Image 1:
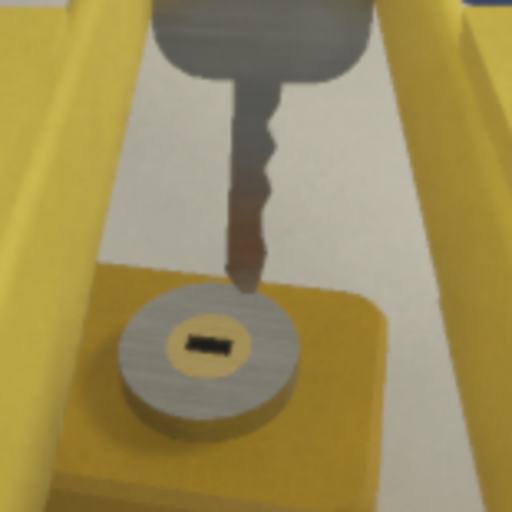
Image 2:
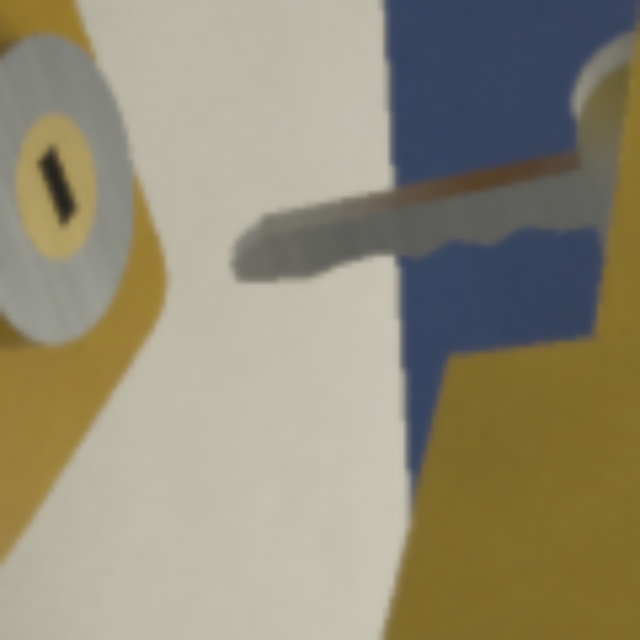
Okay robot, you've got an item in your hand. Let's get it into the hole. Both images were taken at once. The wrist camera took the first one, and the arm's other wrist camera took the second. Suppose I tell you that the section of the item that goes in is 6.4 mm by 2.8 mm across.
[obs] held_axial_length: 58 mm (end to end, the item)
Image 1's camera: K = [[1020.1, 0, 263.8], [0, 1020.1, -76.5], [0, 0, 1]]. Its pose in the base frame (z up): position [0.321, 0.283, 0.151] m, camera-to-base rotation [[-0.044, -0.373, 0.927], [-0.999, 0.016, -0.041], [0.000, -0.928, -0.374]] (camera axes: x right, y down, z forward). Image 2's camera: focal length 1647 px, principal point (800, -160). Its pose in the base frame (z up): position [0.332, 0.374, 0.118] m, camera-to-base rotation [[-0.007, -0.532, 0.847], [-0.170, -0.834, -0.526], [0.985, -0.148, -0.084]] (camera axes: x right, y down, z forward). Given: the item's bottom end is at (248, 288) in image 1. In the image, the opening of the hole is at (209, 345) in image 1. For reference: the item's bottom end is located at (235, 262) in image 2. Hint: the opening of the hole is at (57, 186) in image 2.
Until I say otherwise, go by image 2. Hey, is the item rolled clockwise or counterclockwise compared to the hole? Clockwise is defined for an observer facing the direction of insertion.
counterclockwise

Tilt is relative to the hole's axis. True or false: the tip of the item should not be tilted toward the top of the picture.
False

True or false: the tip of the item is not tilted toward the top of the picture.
True

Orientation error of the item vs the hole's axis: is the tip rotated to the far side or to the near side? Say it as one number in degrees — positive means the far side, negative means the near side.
-9.5

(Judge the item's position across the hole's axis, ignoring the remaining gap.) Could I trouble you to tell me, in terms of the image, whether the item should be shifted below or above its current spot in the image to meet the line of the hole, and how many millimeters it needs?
Above, 8.3 mm

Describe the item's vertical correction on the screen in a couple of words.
Move it up

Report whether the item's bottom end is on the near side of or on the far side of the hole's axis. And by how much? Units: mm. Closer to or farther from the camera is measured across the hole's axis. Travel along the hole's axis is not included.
near side, 0.8 mm
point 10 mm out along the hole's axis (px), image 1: (207, 290)
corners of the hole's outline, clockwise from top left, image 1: (188, 334), (234, 340), (229, 356), (183, 350)
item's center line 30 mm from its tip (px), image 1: (258, 76)
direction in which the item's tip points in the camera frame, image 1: [-0.05, 0.98, 0.21]
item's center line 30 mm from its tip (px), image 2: (590, 187)
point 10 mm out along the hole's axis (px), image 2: (168, 170)
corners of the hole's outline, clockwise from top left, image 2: (53, 142), (78, 209), (61, 230), (36, 161)
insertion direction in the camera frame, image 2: [-0.99, 0.15, 0.08]
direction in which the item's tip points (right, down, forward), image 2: [-0.98, 0.19, -0.09]
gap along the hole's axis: 15.7 mm
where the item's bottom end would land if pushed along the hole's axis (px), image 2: (57, 285)
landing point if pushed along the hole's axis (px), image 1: (248, 377)

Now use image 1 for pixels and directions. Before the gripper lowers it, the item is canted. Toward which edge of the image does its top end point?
Right

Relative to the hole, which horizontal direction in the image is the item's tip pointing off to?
Left
